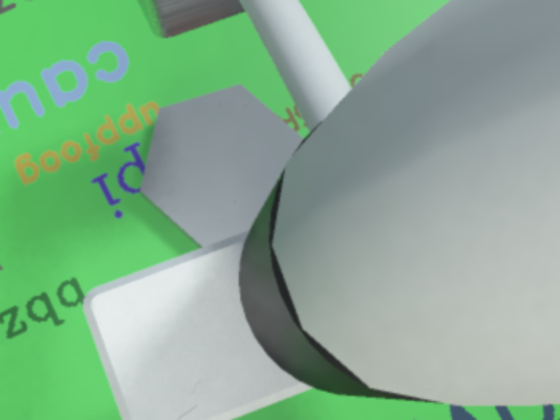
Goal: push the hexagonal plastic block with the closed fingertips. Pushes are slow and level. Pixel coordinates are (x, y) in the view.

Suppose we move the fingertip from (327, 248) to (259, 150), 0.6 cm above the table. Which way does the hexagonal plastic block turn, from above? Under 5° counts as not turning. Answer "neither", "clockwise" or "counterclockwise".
counterclockwise

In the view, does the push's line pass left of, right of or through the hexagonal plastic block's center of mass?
Right of it

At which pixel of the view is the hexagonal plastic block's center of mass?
(222, 167)

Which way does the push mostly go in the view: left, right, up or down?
up
